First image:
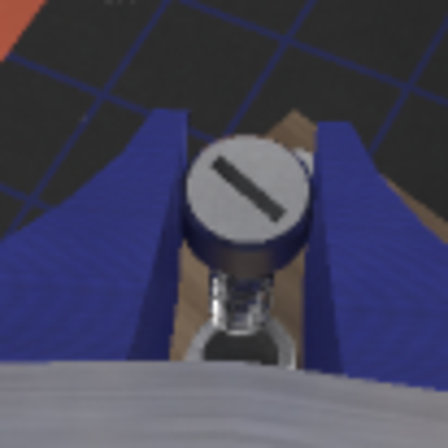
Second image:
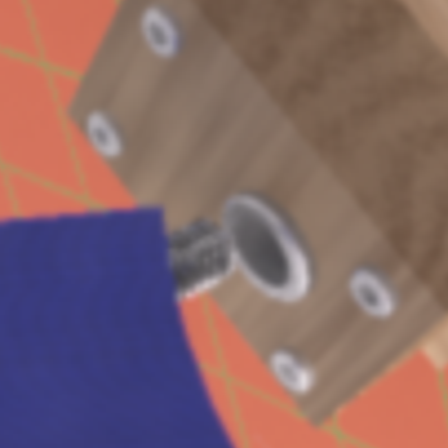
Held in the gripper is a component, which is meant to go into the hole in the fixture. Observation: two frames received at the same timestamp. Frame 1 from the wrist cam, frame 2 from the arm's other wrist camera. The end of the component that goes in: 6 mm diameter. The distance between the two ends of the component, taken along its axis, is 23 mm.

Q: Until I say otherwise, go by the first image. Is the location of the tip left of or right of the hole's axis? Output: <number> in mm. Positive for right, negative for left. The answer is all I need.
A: 1

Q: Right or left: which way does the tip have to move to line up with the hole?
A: left

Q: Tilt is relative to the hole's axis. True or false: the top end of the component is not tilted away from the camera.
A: True

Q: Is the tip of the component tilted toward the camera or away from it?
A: away

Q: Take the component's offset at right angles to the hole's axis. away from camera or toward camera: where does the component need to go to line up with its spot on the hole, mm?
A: toward camera, 4 mm

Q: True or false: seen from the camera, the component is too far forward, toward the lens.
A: False

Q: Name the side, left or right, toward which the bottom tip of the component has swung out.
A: left

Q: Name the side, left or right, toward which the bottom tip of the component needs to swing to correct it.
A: right
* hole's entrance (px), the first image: x=240, y=357
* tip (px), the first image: x=239, y=309
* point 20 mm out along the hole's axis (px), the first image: x=215, y=257
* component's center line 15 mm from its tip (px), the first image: x=244, y=233
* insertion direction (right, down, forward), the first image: [0.09, 0.47, 0.88]
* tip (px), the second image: x=214, y=246
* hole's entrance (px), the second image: x=260, y=251
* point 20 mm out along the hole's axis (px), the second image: x=88, y=370
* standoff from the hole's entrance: 2 mm
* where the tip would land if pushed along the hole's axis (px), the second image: x=229, y=236
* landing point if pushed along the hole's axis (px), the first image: x=241, y=318
